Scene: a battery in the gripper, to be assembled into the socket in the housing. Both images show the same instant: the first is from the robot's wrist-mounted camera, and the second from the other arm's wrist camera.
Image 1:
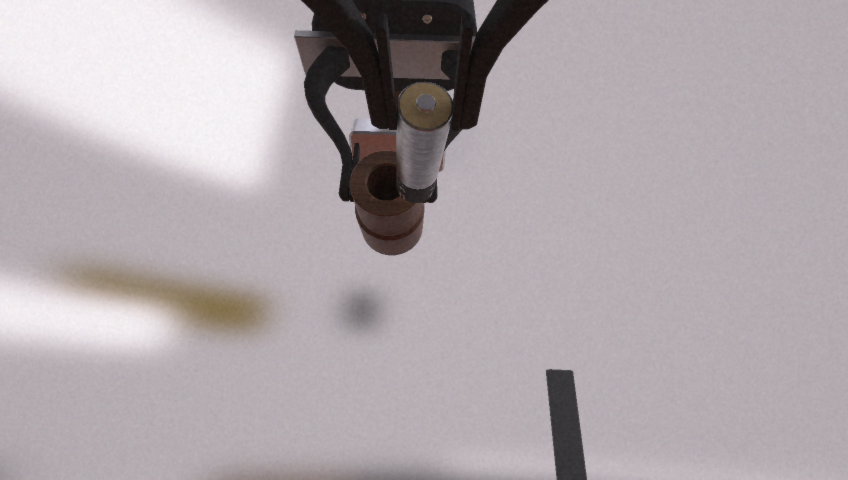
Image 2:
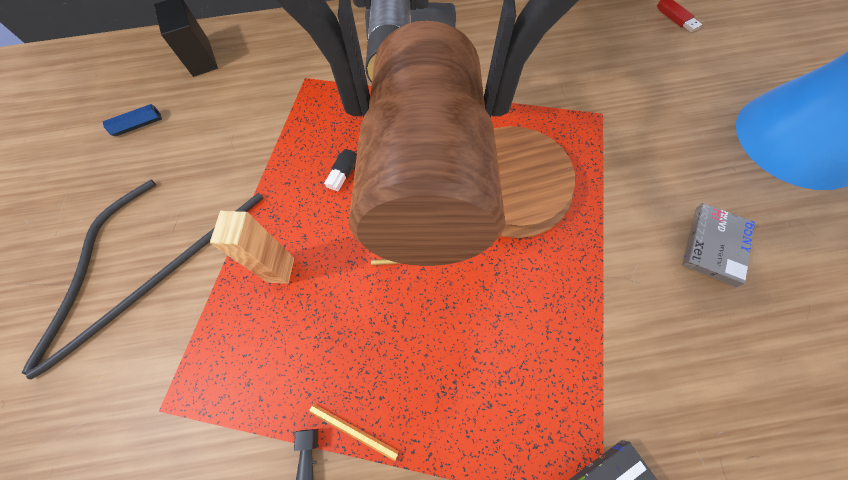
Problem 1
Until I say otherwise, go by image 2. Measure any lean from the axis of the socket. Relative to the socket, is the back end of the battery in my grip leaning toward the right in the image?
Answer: No
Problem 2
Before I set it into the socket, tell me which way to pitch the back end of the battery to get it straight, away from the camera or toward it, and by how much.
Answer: Toward the camera by 3.3°
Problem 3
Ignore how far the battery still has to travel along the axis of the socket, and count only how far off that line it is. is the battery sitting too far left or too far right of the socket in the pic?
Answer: too far left
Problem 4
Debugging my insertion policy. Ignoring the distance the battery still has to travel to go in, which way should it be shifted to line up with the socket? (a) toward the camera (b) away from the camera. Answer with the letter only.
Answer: a
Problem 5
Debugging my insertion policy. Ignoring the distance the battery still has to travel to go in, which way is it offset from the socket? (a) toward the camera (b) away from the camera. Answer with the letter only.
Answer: b
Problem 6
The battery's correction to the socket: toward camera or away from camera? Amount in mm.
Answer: Toward camera, 6.7 mm.
